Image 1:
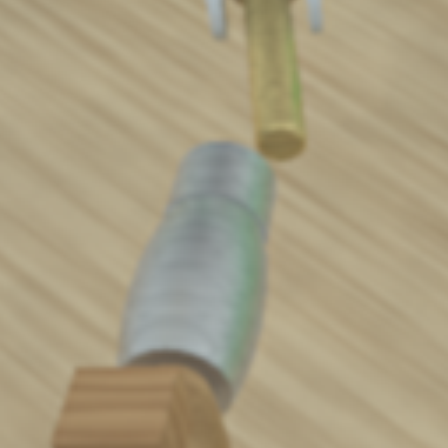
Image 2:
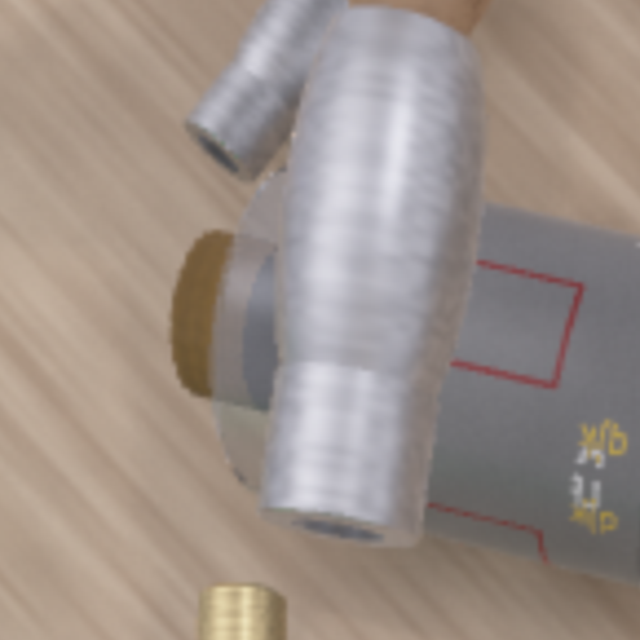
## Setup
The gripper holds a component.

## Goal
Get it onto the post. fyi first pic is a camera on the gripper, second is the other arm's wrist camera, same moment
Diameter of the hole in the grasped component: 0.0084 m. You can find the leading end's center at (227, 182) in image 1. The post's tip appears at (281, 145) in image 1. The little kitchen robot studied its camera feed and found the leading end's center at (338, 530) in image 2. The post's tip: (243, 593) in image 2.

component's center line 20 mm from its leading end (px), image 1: (206, 268)
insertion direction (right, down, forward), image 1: [-0.16, -0.82, 0.55]
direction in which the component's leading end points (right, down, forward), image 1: [0.01, -0.72, 0.70]
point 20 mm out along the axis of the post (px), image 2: (247, 382)
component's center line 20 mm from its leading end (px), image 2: (369, 309)
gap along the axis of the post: 0.6 cm
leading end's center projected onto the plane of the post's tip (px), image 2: (337, 594)
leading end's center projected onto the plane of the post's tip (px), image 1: (225, 153)
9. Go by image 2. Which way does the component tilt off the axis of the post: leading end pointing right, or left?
left
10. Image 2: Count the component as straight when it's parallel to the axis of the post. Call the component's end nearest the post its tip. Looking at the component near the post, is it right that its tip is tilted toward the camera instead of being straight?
No
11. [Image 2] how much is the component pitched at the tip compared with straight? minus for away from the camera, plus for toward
-12°
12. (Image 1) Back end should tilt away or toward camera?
away
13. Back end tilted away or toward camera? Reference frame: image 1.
toward
